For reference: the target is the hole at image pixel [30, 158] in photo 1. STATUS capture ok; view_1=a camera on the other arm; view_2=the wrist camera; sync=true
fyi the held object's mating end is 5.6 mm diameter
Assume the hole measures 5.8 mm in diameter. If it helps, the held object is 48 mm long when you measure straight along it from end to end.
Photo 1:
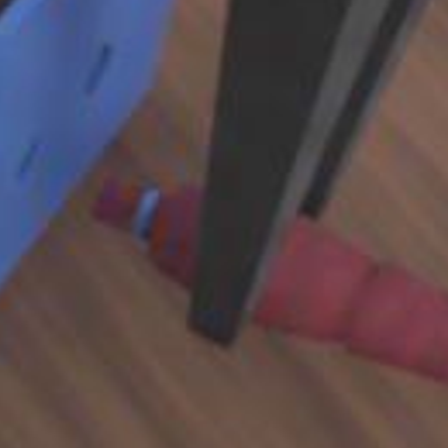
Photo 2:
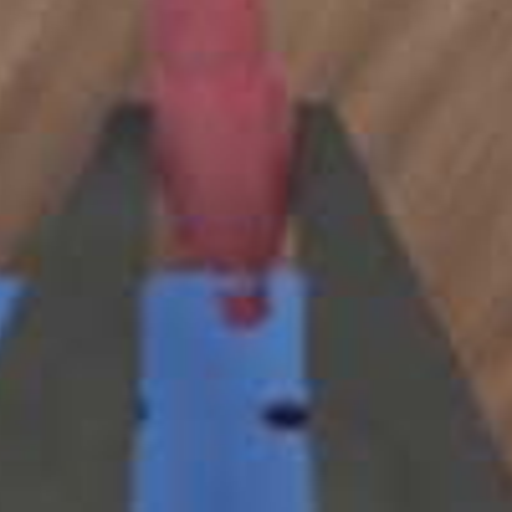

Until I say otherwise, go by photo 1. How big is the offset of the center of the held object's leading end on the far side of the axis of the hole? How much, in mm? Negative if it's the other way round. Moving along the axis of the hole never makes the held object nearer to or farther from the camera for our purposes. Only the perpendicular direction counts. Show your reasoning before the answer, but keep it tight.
Photo 1: leading end at [101, 196], hole at [30, 158]
Photo 2: leading end at [246, 312], hole at [287, 409]
Let g be the gap along the axis, d the offset away from photo 1's camera, and s the offset downward in photo 1
s ≈ 0.3 mm
In photo 1 it looks 9.5 mm out along the axis: 0.97 g + 0.24 d = 9.5
In photo 2 it looks -3.9 mm across the axis (right is positive): -0.67 d + 0.74 s = -3.9
Solving: g = 8.3 mm, d = 6.2 mm
Answer: 6.2

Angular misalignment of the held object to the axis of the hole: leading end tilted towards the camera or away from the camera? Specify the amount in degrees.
3 degrees towards
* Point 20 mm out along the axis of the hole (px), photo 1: [181, 232]
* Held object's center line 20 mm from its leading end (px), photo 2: [224, 150]
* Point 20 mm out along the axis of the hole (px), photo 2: [282, 247]
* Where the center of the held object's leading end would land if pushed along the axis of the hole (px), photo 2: [249, 377]
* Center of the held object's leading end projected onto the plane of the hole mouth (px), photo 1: [40, 166]

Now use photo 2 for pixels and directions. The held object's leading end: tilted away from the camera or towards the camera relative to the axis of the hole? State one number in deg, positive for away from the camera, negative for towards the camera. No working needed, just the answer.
0
